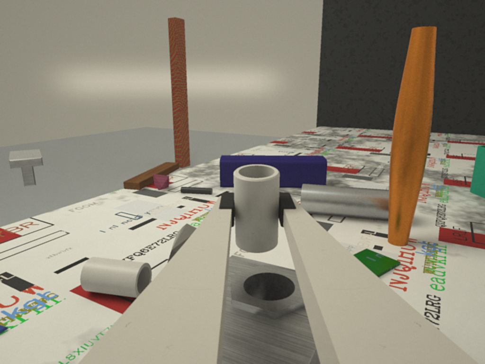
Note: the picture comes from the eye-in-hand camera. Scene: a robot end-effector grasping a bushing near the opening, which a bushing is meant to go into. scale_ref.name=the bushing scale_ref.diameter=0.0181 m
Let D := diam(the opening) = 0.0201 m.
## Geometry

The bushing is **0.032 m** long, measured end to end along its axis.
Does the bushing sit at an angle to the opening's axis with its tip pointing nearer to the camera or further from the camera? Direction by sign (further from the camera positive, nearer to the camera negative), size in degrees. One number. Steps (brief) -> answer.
If it were straight, the bushing would be seen about 65° from end-on
It's seen about 58° from end-on
Its back end leans 65 - 58 = 7° nearer to the camera, so its tip points further from the camera
Answer: 7
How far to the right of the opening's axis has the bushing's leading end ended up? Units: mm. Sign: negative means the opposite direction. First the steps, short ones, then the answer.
Tip at [256, 241], opening at [269, 285]
Gap along the axis ≈ 11.1 mm
Pushed straight in, it lands at [256, 264]
Its miss has a component of 12.9 px to the left
Scale that way ≈ 2.43 px/mm
Offset = 12.9 / 2.43 = 5.3 mm
Answer: -5.3
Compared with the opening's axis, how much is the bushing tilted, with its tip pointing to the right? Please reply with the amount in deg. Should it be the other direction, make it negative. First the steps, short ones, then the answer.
Tip at [256, 241]
30 mm back along its center line: [256, 175]
If it were straight, that would be at [257, 172]
The difference has a component of 0.7 px to the left
At about 2.5 px/mm, that's 0.7 / 2.5 = 0.3 mm
Its back end leans asin(0.3 / 30) = 1° that way, so its tip points to the right
Answer: 1
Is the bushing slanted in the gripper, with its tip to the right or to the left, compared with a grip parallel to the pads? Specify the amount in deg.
Right, 1°
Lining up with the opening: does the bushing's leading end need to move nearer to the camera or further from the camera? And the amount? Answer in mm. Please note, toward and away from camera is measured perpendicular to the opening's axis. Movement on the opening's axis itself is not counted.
Nearer, 16.4 mm
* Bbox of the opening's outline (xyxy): [243, 272, 295, 300]
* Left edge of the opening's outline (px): [243, 284]
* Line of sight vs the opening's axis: 59°
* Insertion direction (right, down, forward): [0.00, 0.96, 0.26]
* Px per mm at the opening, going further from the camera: 1.4
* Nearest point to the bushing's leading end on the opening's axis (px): [269, 259]
